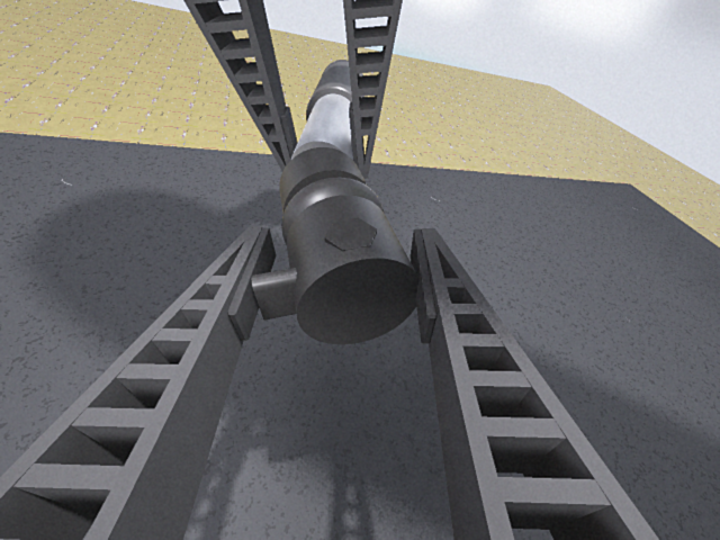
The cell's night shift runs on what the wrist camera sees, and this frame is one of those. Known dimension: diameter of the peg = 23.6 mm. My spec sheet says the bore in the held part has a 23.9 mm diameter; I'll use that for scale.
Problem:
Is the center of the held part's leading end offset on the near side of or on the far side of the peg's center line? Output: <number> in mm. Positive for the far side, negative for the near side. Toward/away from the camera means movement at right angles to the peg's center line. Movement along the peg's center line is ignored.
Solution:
-2.3
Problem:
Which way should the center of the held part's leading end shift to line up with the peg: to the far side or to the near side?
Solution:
far side
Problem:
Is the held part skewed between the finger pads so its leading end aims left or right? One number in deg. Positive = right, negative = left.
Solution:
-16
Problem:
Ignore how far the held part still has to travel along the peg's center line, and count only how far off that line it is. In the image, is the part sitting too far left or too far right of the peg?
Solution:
Right
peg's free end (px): x=320, y=172
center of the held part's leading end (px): x=321, y=187
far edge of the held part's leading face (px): x=313, y=221
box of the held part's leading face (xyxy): [279, 146, 361, 221]
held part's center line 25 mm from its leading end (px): x=336, y=230
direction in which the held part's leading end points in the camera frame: [-0.25, -0.68, 0.69]
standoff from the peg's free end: 14.8 mm
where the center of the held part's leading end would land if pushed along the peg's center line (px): x=326, y=168
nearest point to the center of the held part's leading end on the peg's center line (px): x=315, y=191
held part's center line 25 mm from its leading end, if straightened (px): x=311, y=230
